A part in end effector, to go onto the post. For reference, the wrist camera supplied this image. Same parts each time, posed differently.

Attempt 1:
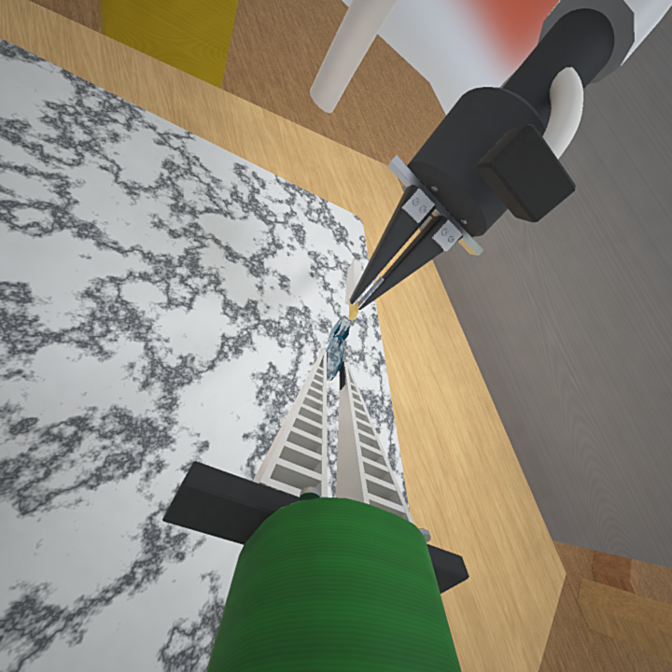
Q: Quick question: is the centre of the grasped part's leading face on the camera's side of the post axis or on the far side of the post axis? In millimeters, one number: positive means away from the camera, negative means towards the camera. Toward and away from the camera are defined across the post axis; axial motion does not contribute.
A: 6.2
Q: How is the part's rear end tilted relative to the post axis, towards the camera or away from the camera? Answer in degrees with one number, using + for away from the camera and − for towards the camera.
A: -10
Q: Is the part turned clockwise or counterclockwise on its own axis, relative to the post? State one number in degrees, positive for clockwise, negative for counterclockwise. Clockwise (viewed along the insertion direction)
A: 3
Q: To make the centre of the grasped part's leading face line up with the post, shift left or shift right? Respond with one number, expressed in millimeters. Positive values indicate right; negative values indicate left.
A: 10.6
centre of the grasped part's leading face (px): [340, 327]

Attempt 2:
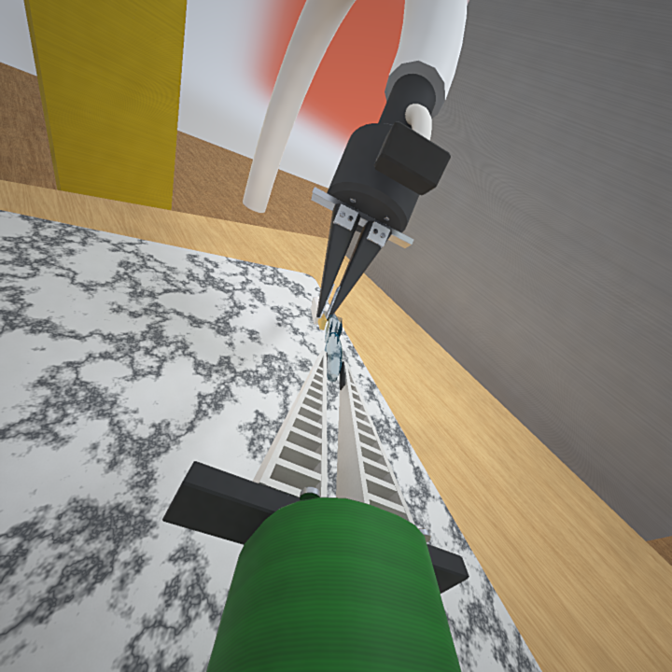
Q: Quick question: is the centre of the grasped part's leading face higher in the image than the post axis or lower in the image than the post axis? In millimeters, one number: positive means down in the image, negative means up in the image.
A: -3.0
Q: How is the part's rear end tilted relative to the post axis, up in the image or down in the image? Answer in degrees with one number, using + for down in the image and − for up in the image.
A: 11
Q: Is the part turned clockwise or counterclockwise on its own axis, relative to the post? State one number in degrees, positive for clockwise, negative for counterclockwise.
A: 0
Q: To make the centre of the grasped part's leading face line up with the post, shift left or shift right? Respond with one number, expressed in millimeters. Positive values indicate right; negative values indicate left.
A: -8.0
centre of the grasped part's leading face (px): [333, 323]

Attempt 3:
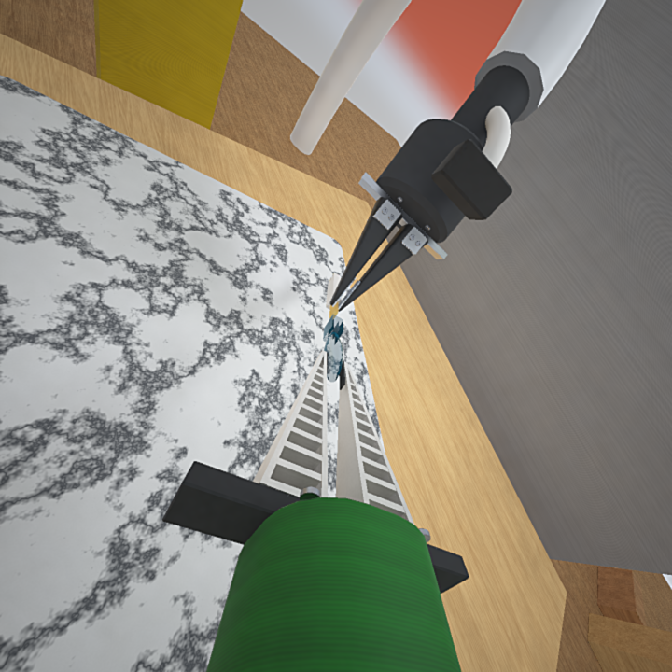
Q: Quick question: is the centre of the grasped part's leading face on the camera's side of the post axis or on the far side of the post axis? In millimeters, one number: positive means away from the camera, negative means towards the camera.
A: 0.0
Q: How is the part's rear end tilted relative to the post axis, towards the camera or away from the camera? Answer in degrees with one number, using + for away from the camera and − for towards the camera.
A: 0
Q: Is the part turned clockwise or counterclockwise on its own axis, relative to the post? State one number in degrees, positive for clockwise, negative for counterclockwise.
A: 0
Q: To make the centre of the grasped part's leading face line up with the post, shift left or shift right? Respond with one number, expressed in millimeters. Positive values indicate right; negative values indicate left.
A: 0.0
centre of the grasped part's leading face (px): [333, 323]

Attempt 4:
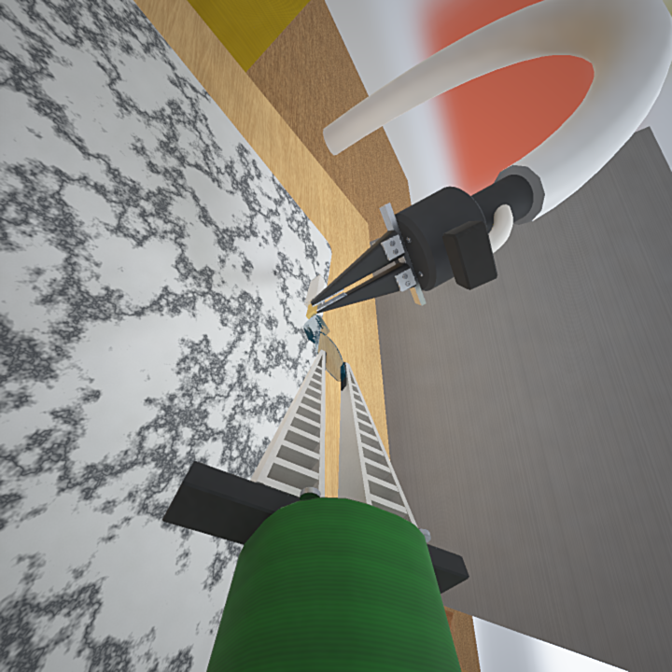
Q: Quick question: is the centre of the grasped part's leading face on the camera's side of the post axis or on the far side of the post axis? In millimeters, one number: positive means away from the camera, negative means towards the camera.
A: -3.0
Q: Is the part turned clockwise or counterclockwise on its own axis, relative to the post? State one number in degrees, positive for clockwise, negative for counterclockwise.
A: -12
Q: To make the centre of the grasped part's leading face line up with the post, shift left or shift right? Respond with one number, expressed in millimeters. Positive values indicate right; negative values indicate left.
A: -2.7
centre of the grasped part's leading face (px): [312, 322]
